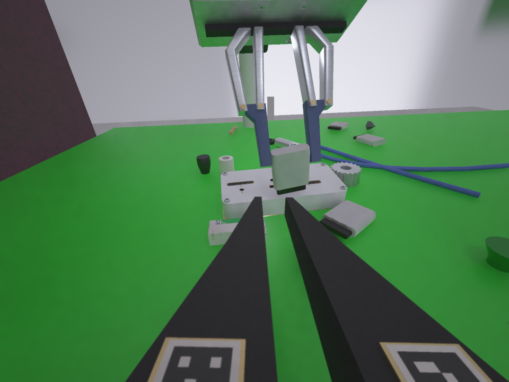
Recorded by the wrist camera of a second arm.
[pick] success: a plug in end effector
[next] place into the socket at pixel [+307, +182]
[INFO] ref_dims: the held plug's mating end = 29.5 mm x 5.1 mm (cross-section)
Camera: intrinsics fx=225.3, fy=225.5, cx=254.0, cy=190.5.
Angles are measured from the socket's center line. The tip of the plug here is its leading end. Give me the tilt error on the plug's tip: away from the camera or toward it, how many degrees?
Away from the camera, 9°
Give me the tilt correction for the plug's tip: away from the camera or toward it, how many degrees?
Toward the camera, 9°
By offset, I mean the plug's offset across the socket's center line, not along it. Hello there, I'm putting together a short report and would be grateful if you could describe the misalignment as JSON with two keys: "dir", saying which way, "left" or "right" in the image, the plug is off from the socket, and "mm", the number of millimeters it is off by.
{"dir": "left", "mm": 16}
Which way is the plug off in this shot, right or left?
It's off to the left.
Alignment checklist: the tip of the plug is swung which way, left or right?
right
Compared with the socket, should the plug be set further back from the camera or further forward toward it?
Further back
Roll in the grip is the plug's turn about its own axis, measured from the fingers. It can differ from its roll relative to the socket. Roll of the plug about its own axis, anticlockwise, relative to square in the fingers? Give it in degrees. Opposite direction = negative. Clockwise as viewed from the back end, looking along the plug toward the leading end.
0
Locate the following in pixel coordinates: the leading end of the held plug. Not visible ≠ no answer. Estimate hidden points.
(291, 190)
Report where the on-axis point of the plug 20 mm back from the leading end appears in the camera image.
(290, 175)
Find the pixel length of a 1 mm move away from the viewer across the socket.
0.5
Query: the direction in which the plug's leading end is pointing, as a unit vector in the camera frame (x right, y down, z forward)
[0.13, 0.74, 0.66]
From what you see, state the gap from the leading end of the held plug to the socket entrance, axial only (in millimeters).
7
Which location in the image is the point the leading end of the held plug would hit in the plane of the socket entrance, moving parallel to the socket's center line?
(290, 196)
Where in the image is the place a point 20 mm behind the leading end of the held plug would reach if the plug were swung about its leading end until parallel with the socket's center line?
(292, 173)
